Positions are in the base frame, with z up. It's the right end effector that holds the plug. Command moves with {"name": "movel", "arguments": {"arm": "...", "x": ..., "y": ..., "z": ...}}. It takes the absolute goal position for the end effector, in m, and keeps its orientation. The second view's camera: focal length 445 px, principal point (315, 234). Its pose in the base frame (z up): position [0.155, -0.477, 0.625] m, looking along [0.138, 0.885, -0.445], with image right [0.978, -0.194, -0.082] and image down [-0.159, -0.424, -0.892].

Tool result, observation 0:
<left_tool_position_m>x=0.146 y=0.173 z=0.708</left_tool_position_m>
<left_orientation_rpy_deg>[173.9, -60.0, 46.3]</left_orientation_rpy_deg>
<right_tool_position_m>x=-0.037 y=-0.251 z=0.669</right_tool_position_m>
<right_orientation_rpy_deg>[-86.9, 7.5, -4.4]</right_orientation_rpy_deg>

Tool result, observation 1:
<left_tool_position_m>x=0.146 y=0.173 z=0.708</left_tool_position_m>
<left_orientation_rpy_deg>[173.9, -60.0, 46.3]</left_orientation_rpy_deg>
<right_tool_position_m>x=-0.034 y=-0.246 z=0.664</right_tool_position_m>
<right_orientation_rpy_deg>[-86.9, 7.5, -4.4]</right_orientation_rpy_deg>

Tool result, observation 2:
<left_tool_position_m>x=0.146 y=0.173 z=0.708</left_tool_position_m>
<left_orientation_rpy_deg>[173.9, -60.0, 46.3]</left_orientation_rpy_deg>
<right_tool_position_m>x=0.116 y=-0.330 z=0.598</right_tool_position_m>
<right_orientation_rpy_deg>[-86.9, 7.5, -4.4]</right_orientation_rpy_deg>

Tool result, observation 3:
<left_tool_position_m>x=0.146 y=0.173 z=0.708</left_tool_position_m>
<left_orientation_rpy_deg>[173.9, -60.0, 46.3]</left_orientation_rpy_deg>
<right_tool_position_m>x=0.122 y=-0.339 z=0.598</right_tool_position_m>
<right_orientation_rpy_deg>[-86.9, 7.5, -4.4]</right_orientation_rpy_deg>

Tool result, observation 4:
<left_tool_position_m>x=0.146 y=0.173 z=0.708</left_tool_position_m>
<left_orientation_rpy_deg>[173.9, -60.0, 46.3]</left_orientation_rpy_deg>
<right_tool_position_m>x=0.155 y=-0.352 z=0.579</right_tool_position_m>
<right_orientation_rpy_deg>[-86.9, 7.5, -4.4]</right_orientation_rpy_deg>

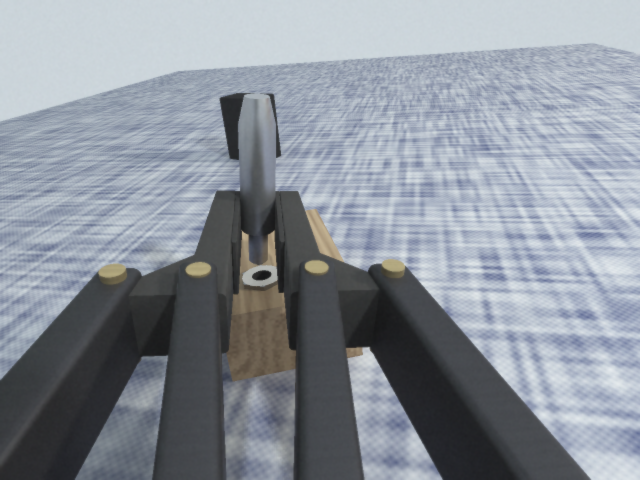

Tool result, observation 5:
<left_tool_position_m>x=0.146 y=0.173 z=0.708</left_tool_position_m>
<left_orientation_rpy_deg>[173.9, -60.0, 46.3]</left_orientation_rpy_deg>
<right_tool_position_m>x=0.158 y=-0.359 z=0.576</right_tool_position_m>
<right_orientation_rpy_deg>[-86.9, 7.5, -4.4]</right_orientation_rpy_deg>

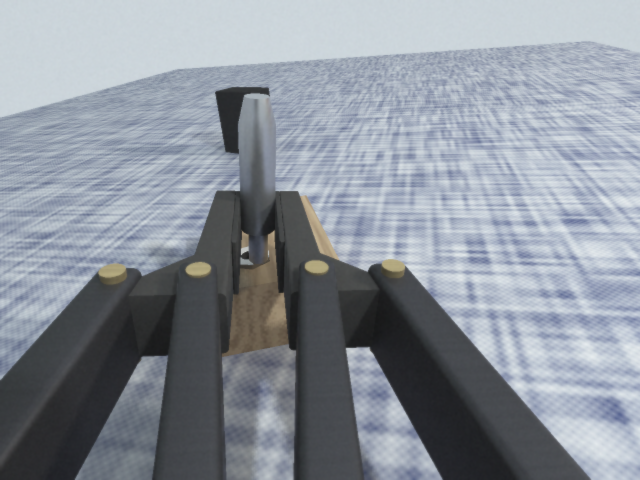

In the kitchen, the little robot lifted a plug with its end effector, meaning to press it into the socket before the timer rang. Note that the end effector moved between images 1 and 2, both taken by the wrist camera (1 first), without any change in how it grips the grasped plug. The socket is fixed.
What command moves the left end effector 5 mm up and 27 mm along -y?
{"name": "movel", "arguments": {"arm": "left", "x": 0.146, "y": 0.146, "z": 0.713}}
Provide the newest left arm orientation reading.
[173.9, -60.0, 46.3]
